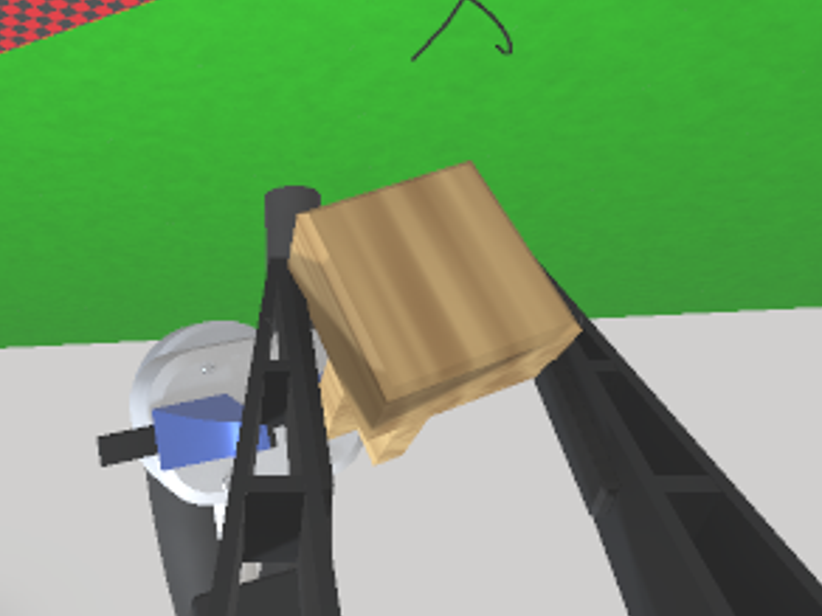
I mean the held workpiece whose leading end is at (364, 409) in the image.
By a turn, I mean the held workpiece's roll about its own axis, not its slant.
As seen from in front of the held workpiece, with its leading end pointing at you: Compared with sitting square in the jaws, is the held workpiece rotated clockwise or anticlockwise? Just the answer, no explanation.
clockwise
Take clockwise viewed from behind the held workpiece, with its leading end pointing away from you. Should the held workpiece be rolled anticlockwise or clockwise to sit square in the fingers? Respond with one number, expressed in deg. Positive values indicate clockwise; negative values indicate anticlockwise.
19
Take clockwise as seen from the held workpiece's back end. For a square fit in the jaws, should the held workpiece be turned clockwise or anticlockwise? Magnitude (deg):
19° clockwise
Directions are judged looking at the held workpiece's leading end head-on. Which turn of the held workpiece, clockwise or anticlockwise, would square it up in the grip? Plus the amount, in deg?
19° anticlockwise
